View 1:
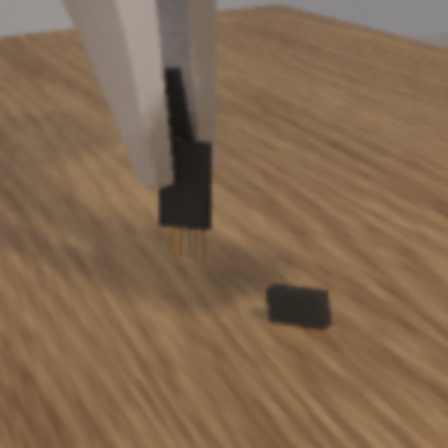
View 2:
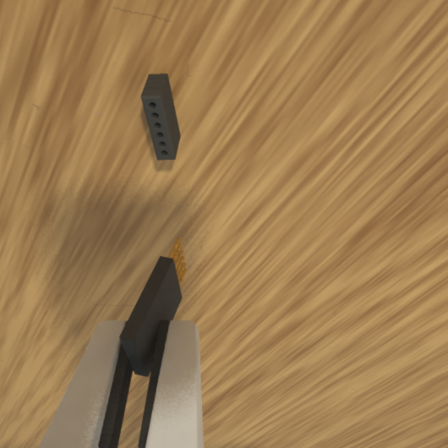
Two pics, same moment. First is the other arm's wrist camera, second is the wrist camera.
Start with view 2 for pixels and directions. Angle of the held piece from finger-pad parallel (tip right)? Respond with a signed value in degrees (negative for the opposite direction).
+13
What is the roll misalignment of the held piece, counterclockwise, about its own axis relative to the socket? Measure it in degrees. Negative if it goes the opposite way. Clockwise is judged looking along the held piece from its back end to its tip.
-3
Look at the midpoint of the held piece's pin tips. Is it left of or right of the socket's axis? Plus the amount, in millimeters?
11.8 mm right
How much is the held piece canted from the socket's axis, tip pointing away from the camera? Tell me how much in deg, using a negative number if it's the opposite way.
-5
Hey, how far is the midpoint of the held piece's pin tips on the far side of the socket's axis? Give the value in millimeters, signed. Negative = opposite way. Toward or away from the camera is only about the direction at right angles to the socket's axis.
+34.0
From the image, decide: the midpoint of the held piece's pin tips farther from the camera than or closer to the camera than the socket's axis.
Farther
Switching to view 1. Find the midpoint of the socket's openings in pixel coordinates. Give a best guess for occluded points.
[296, 288]
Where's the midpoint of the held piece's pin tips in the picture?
[184, 256]
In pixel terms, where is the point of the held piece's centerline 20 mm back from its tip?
[184, 182]
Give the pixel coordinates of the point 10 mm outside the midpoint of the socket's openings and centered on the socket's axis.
[291, 251]
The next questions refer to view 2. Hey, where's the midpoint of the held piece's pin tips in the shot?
[182, 254]
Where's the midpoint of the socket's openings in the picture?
[158, 130]
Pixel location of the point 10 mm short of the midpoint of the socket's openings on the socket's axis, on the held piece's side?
[150, 158]
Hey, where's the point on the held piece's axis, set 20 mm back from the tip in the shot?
[153, 316]
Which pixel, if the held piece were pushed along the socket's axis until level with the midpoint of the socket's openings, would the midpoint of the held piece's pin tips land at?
[184, 240]
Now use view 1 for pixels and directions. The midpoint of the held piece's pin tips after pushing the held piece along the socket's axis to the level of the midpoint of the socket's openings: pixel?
[187, 273]
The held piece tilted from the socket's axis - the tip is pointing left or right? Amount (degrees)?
8 degrees left
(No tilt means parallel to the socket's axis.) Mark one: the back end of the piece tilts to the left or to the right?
right
